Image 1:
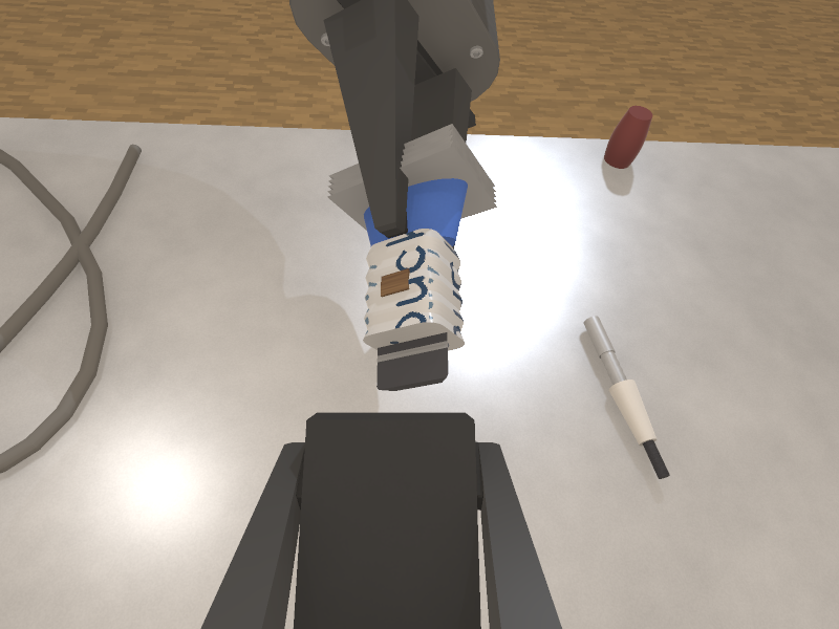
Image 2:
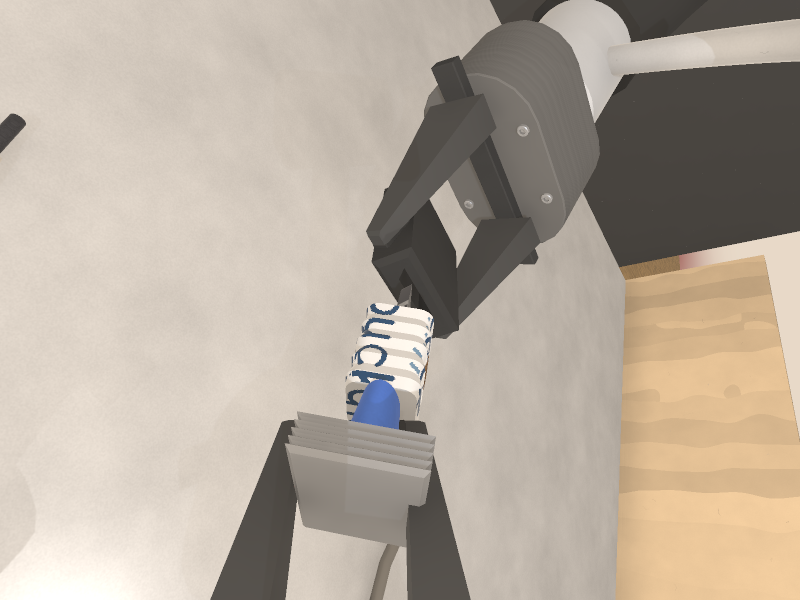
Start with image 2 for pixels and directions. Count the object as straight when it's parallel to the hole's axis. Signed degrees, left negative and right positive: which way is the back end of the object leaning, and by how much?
-6°
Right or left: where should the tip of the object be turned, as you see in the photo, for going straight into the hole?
left
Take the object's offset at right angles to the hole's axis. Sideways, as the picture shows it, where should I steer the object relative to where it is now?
Further right
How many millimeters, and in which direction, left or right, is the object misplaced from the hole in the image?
2.6 mm, left
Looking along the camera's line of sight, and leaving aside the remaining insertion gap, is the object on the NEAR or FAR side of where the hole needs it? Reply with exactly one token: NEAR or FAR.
NEAR
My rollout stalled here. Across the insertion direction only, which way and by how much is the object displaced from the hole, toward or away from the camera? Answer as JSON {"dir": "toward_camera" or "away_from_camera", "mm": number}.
{"dir": "toward_camera", "mm": 1.0}
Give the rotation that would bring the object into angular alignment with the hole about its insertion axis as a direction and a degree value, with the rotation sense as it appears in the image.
anticlockwise 30 deg
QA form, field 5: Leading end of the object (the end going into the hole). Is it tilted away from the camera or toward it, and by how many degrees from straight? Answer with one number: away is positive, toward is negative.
-4°
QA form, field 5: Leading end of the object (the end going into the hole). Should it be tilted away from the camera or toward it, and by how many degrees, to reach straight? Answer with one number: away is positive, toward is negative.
4°
